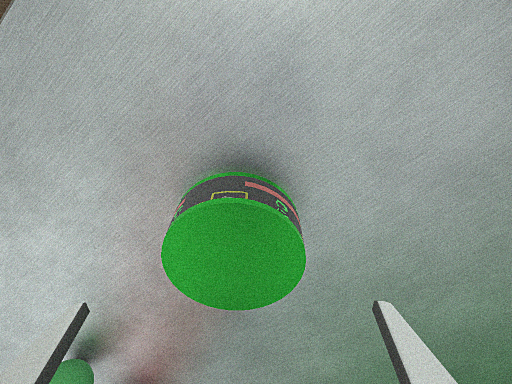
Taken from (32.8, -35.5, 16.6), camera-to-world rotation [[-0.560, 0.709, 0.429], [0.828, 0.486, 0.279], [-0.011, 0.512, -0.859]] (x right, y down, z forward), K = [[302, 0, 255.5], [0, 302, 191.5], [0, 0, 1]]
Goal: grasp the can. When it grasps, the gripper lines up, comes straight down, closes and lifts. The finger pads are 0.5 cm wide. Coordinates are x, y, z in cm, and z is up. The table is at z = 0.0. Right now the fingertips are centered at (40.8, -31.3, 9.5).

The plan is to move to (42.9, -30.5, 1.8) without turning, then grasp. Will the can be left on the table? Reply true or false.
false
